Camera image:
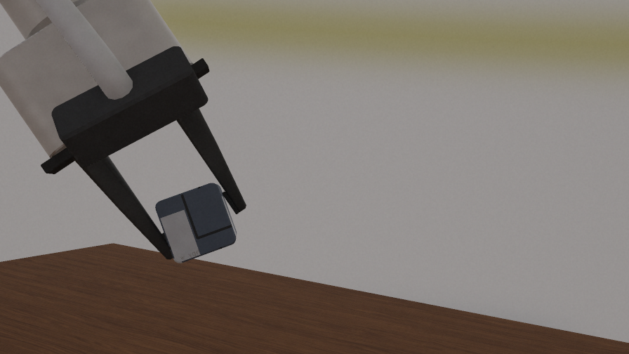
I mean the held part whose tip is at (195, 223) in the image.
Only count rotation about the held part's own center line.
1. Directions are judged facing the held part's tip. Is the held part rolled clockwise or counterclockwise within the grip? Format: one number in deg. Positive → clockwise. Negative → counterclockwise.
15
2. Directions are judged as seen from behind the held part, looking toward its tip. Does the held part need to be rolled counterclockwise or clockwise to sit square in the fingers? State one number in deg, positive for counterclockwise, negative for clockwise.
-15
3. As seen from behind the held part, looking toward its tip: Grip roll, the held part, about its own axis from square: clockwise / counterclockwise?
counterclockwise
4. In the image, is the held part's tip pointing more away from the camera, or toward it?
toward
